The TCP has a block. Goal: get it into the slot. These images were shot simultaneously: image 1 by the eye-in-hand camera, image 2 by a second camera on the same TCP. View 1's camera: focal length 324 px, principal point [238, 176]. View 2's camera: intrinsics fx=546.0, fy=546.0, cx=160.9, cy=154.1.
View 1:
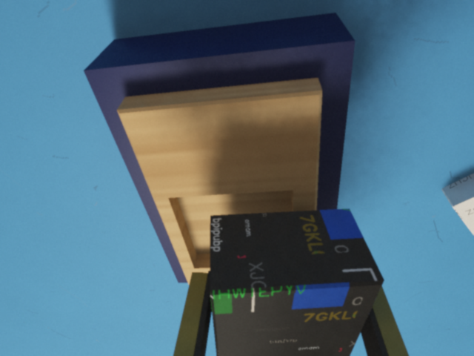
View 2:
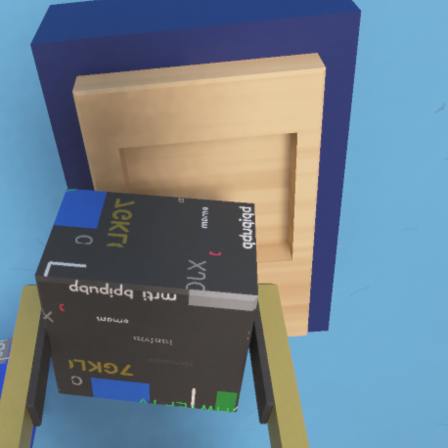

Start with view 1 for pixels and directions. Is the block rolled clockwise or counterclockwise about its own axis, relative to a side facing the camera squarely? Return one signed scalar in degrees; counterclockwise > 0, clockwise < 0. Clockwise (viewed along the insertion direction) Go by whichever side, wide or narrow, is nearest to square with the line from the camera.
-11
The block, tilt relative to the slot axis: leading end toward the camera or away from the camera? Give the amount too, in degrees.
3° away
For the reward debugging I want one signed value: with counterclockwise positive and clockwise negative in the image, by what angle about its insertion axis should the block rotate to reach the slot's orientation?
7°
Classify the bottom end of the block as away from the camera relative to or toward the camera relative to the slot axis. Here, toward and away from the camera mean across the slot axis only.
toward
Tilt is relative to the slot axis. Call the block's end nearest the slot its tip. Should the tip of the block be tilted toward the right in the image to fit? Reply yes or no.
yes
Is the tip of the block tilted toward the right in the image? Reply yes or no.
no
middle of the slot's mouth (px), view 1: [237, 234]
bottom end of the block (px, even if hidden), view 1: [275, 255]
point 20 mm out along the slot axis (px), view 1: [234, 285]
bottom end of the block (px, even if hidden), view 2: [159, 257]
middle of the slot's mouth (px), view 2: [212, 208]
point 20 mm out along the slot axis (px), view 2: [219, 269]
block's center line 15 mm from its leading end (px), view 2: [151, 311]
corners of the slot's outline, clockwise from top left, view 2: [118, 148], [297, 132], [292, 260], [141, 271]
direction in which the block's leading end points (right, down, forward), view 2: [0.11, -0.61, 0.79]
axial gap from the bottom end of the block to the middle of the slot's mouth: 12 mm
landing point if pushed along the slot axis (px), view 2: [159, 223]
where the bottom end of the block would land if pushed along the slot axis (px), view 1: [273, 226]
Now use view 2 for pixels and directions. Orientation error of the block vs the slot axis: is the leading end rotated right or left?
right
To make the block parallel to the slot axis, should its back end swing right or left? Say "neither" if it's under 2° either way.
right
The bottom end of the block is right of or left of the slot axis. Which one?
left
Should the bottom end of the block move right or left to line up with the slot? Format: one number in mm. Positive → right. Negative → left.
13
